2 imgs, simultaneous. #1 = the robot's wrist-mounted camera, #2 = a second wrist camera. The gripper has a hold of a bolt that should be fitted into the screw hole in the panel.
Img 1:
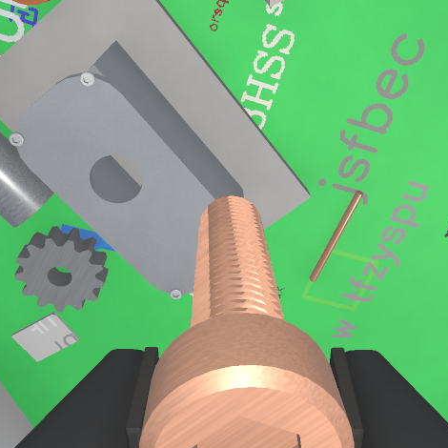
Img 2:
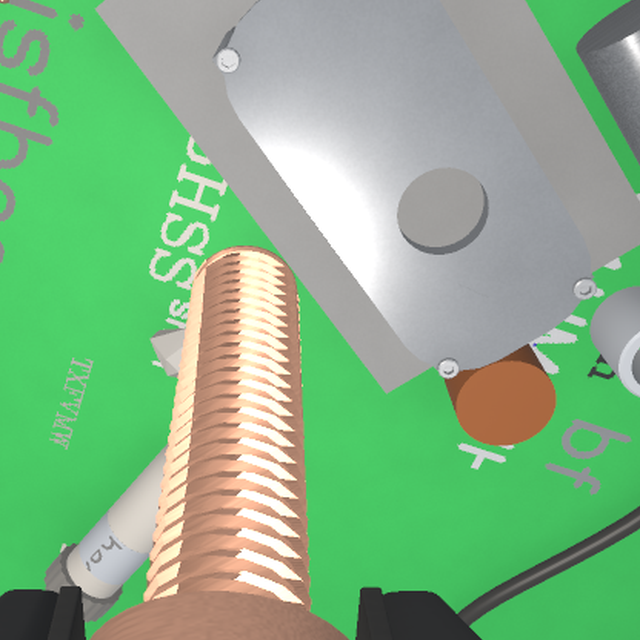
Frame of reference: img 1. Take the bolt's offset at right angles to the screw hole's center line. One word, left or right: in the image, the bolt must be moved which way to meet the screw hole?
left

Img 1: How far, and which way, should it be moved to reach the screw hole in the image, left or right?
41.6 mm left

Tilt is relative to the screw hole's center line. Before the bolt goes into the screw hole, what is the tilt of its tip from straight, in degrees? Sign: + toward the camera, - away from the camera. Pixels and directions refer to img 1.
-8°

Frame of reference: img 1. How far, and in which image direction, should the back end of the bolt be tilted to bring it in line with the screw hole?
2° to the right

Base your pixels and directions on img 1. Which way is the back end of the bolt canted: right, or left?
It's canted left.

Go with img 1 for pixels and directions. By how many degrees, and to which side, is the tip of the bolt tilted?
2° to the right

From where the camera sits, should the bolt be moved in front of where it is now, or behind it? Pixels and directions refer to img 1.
behind

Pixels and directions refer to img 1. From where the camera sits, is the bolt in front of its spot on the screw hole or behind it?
in front
